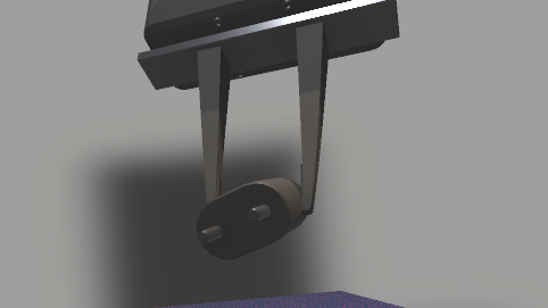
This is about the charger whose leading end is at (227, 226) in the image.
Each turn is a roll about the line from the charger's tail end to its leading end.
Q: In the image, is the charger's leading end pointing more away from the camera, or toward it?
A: Toward

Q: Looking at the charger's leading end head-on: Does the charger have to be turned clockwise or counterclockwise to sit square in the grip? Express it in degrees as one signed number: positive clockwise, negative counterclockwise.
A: +17
